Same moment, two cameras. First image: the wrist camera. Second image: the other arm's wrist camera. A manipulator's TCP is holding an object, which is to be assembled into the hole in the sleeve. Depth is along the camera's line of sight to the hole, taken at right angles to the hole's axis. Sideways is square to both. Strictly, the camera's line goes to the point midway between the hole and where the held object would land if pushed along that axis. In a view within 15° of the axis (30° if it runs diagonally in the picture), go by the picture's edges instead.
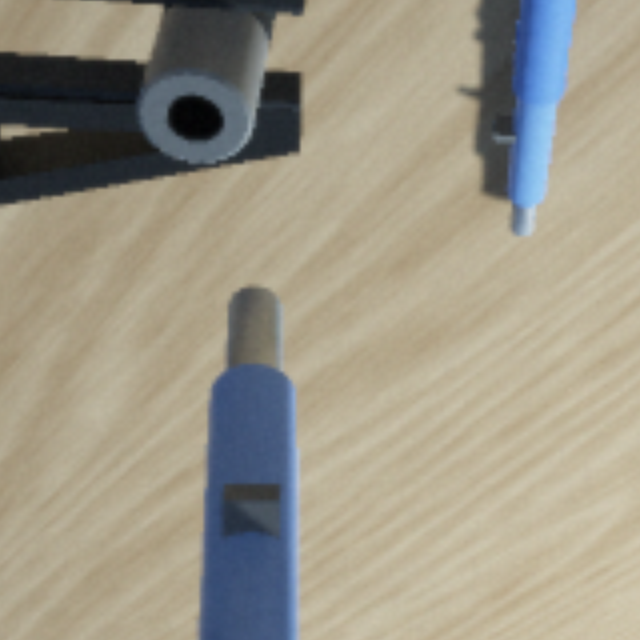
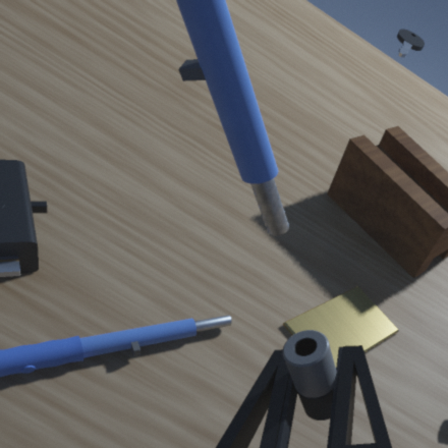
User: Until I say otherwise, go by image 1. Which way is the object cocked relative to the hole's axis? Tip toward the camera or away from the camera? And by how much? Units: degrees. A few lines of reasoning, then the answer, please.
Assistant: If it were straight, the object would be seen about 38° from end-on
It's seen about 34° from end-on
Its tail end leans 38 - 34 = 4° toward the camera, so its tip points away from the camera
=> 4 degrees away
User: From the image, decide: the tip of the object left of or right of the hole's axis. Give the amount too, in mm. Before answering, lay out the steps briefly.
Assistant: Tip at (254, 305), hole at (194, 118)
Gap along the axis ≈ 26.1 mm
Pushed straight in, it lands at (288, 120)
Its miss has a component of 92.5 px right
Scale that way ≈ 12.59 px/mm
Offset = 92.5 / 12.59 = 7.3 mm
=> 7.3 mm right
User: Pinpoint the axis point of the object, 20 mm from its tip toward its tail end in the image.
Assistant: (251, 470)
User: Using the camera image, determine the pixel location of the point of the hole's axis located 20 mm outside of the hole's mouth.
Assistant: (160, 257)
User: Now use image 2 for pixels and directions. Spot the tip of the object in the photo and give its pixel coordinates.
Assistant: (278, 229)
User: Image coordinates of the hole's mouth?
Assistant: (305, 346)
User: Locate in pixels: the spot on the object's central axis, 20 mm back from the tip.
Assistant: (244, 127)
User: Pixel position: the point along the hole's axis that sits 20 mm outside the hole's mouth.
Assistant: (284, 282)
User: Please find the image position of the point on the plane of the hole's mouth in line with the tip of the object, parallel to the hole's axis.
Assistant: (306, 318)
